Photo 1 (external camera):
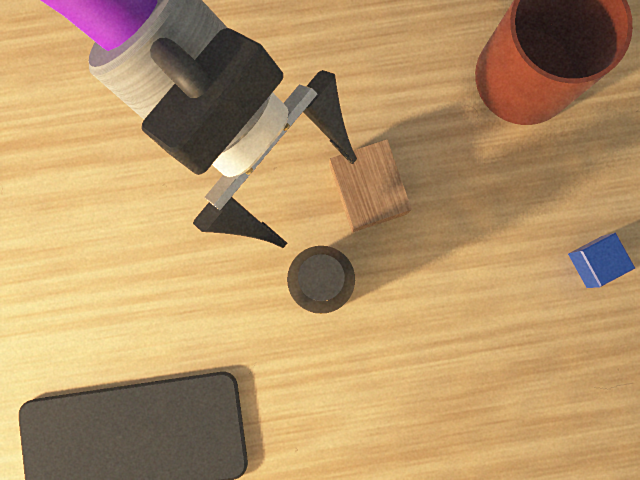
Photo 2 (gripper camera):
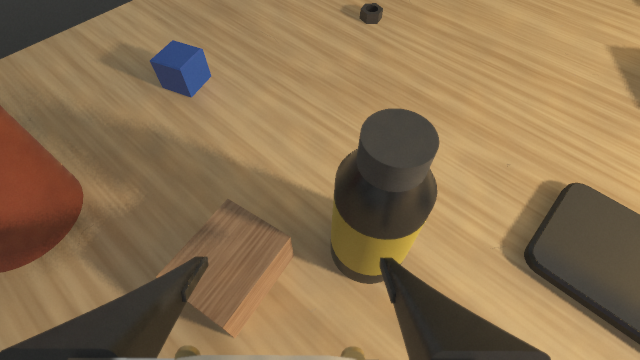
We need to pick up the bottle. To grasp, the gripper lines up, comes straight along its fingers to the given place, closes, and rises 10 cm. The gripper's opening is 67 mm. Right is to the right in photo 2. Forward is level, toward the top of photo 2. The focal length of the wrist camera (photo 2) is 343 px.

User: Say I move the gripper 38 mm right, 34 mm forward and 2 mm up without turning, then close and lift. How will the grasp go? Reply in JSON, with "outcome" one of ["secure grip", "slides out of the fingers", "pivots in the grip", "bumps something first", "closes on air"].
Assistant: {"outcome": "secure grip"}
